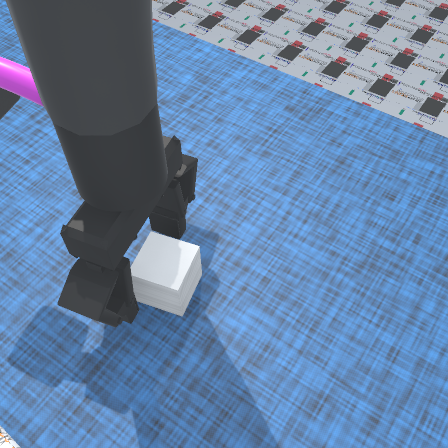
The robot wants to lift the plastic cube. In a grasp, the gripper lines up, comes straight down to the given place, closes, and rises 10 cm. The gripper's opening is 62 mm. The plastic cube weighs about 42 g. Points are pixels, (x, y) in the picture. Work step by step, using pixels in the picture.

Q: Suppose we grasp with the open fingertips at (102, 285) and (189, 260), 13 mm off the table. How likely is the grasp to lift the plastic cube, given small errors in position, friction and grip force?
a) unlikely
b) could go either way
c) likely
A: Way in: a finger hits the plastic cube at (192, 255).
Answer: a
